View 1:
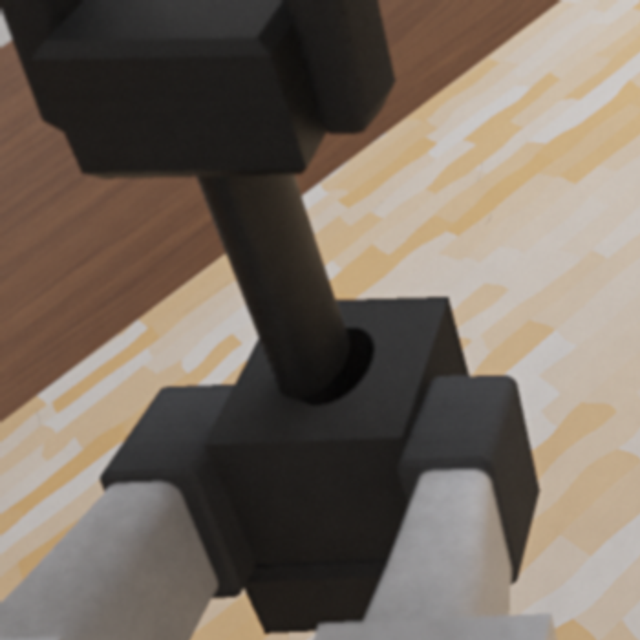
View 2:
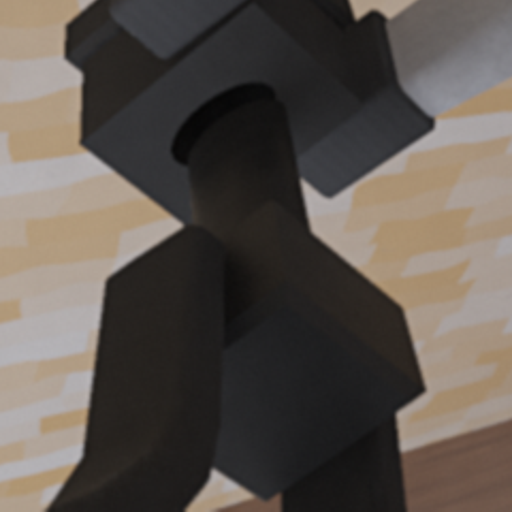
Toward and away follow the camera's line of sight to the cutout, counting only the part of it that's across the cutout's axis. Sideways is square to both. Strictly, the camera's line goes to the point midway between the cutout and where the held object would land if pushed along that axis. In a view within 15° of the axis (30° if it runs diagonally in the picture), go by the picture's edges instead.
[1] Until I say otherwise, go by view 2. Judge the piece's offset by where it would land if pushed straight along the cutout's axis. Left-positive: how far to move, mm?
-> 1.2 mm

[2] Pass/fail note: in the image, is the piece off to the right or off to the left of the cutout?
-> Off to the right

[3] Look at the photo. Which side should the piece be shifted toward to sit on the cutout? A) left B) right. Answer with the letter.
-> A

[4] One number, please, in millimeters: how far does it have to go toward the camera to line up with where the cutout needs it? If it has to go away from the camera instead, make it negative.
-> +1.4 mm

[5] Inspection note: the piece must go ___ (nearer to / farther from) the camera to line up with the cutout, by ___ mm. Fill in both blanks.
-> Nearer to, 1.4 mm
